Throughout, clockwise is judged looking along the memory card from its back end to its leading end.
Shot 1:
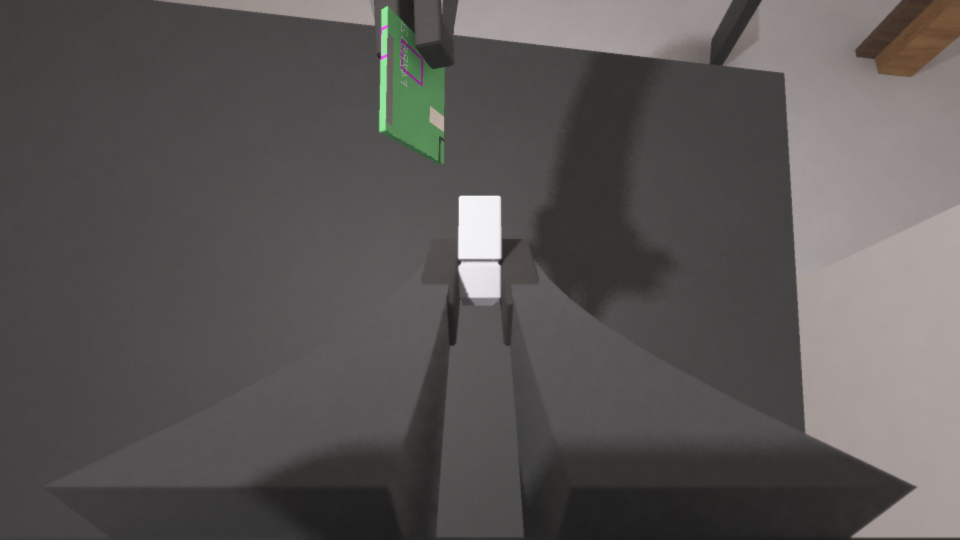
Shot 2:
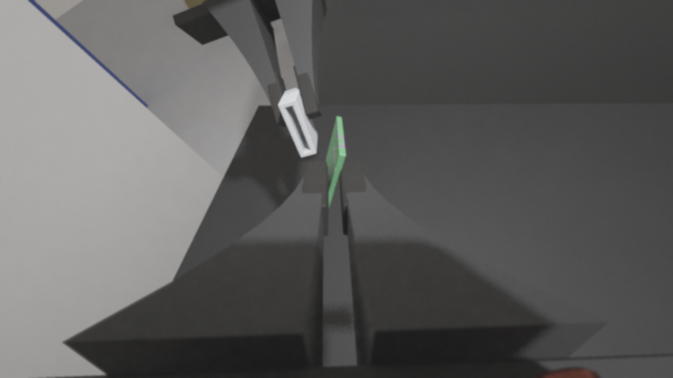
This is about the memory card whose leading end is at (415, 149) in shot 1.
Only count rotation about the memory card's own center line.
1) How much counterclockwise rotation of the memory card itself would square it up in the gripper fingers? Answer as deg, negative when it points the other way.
14.7
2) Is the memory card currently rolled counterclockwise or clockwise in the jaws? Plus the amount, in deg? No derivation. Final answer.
clockwise, 14.7°
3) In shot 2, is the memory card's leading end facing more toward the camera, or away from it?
away
